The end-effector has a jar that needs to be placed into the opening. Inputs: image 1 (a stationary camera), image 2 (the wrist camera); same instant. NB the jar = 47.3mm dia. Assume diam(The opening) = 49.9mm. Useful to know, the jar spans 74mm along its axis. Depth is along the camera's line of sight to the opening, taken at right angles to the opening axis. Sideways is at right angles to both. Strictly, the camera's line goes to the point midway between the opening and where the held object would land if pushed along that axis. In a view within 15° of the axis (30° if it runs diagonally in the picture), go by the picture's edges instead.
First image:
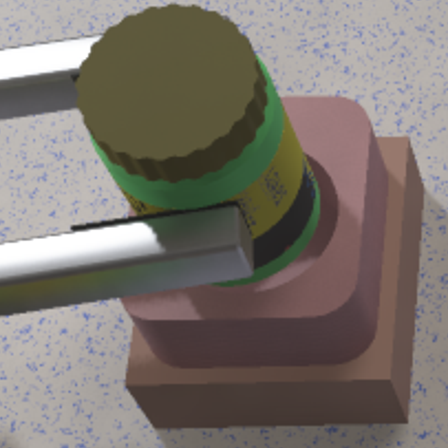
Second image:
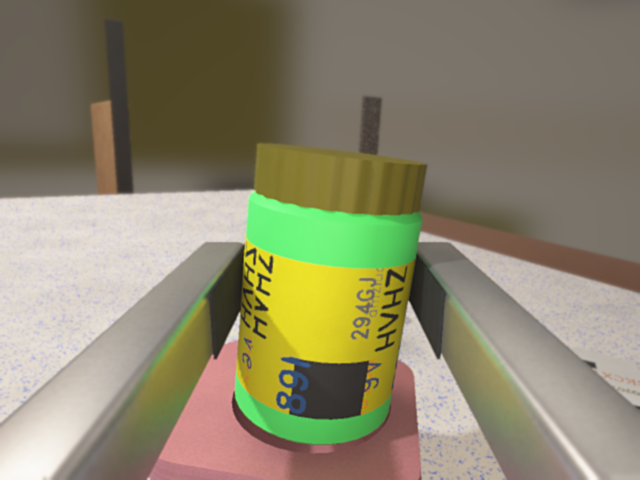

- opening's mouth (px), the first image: [250, 216]
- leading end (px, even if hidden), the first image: [237, 213]
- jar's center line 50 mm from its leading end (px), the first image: [191, 127]
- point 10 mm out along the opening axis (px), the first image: [242, 197]
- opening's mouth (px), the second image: [311, 396]
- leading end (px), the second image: [312, 395]
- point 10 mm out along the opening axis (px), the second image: [313, 368]
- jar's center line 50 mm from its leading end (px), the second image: [331, 239]
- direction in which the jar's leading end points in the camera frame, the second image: [-0.12, 0.96, 0.24]
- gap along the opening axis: 2.5 mm
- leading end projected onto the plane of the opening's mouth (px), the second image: [312, 402]
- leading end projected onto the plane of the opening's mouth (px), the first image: [239, 218]
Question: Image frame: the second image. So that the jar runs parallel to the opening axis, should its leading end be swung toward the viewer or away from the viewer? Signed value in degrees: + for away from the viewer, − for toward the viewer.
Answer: 0
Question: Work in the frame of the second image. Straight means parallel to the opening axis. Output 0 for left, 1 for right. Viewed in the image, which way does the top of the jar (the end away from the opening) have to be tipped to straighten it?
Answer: 0
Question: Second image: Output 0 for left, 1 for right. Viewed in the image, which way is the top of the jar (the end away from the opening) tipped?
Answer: 1
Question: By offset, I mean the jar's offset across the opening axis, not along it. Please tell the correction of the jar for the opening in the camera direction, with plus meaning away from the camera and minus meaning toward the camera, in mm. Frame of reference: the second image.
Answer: +3.1 mm
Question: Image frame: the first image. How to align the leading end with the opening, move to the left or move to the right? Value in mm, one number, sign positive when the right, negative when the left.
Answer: 3.0
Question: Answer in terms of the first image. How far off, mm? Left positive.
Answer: 3.0 mm
